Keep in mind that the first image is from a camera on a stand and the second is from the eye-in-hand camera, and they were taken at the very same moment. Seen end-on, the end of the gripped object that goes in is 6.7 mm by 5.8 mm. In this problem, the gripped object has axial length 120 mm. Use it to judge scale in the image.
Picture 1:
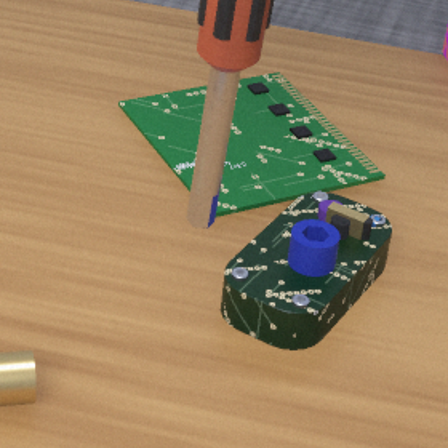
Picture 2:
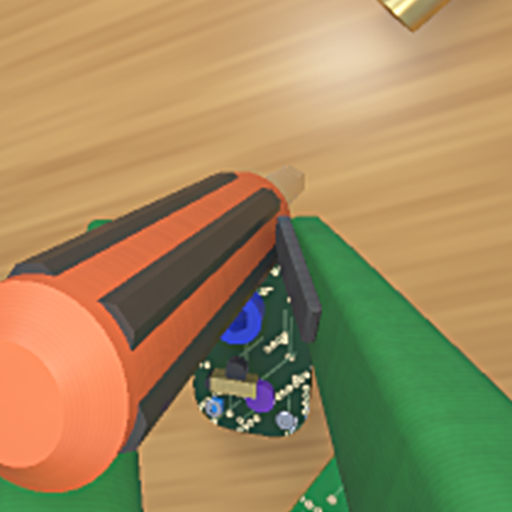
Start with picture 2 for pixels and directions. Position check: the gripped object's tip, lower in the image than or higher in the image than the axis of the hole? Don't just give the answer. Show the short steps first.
Tip at (290, 180), hole at (234, 318)
Gap along the axis ≈ 18.9 mm
Pushed straight in, it lands at (295, 167)
Its miss has a component of 156.1 px toward the top of the picture
Scale that way ≈ 4.17 px/mm
Offset = 156.1 / 4.17 = 37.4 mm
Answer: Higher
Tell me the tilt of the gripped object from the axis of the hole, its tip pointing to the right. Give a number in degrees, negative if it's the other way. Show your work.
Tip at (290, 180)
50 mm back along its center line: (239, 220)
If it were straight, that would be at (266, 234)
The difference has a component of 26.9 px to the left
At about 7.08 px/mm, that's 26.9 / 7.08 = 3.8 mm
Its tail end leans asin(3.8 / 50) = 4° that way, so its tip points to the right
Answer: 4
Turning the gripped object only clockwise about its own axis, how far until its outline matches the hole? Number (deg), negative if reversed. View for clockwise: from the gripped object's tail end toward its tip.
2
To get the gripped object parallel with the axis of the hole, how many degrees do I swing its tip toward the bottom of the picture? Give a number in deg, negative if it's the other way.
-2
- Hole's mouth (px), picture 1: (315, 233)
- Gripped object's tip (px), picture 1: (200, 221)
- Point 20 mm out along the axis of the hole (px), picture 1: (325, 168)
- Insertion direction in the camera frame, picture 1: [-0.08, 0.84, 0.53]
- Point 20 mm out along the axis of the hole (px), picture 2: (221, 349)
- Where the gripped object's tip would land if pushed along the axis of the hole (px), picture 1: (193, 284)
